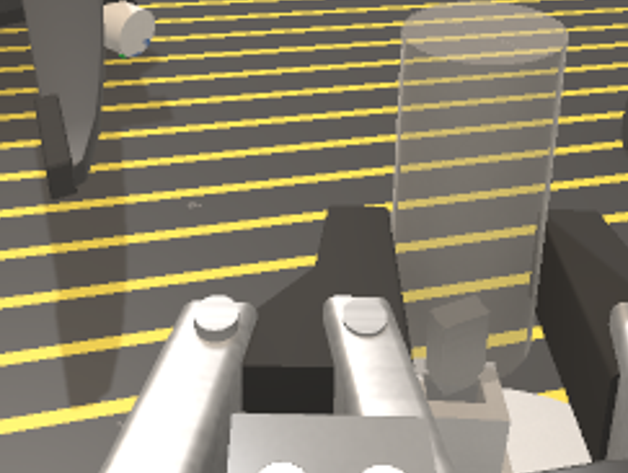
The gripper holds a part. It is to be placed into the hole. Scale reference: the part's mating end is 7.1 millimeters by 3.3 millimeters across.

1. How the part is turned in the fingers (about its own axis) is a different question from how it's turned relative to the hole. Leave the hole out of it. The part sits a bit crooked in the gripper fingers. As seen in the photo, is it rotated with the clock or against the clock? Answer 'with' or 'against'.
against

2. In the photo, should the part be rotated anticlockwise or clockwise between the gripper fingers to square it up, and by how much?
It should be rotated 24° clockwise between the fingers.

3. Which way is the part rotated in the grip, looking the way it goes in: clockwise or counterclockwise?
counterclockwise

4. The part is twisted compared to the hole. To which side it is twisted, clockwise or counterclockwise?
Counterclockwise

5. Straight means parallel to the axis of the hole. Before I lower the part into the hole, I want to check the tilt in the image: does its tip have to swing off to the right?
No
